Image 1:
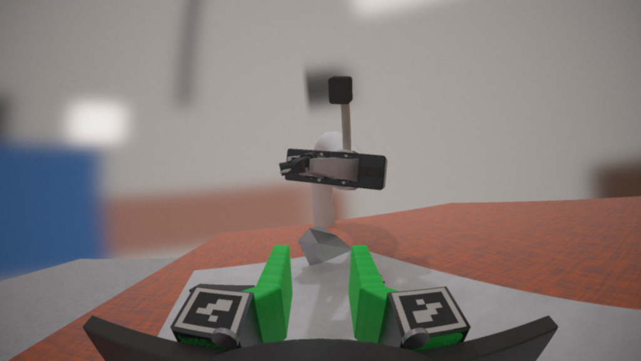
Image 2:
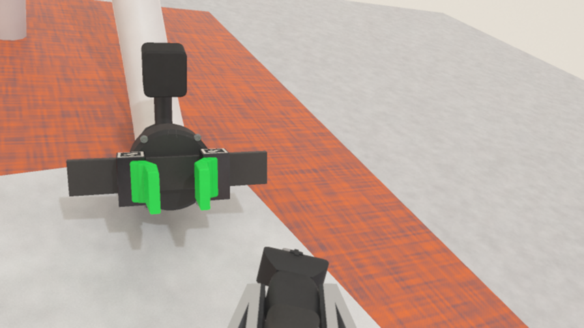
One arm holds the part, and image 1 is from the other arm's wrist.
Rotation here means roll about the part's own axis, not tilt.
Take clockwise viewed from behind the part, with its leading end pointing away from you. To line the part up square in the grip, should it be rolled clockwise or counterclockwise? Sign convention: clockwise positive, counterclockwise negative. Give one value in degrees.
-13
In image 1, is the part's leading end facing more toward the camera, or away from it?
toward
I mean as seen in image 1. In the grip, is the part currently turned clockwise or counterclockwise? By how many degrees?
counterclockwise, 13°
